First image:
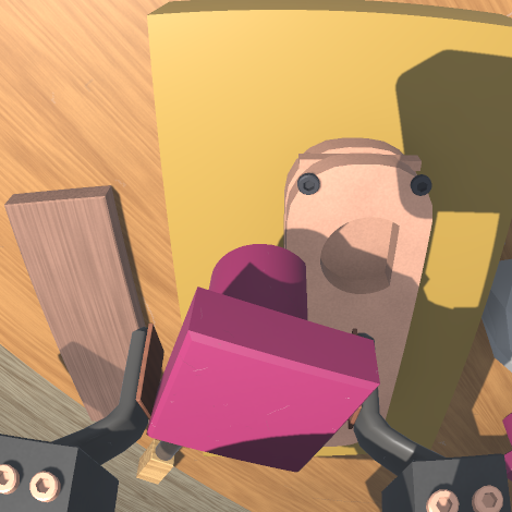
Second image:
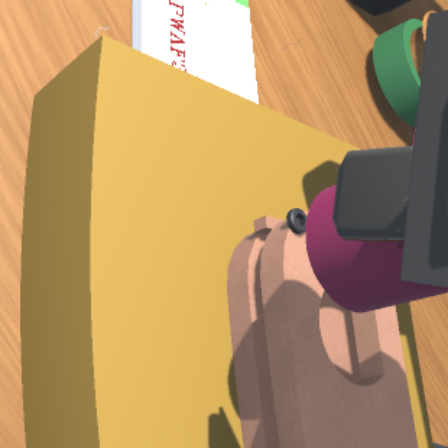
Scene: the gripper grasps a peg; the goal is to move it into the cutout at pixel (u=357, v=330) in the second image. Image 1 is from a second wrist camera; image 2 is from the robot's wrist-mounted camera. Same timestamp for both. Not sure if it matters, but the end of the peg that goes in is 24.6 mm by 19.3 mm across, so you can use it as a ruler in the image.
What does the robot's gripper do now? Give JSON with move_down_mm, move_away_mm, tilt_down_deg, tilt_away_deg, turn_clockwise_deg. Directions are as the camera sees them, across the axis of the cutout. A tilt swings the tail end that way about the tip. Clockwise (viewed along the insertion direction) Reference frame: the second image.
{"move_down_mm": 17.0, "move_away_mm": 27.0, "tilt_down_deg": -2, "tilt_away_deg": 3, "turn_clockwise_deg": -22}
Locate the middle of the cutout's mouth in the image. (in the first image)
[366, 257]
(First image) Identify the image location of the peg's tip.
[262, 282]
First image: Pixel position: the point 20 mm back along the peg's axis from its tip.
[258, 343]
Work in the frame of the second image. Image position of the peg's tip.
[346, 250]
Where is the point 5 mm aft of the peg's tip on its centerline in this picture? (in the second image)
[366, 243]
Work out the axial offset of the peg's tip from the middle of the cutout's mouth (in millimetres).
23
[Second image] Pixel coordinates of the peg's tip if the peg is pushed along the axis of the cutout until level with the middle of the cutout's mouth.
[262, 278]
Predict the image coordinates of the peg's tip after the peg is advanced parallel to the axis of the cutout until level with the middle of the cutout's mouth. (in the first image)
[262, 231]
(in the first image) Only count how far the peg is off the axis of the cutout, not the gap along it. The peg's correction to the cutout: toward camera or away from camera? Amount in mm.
Away from camera, 15 mm.
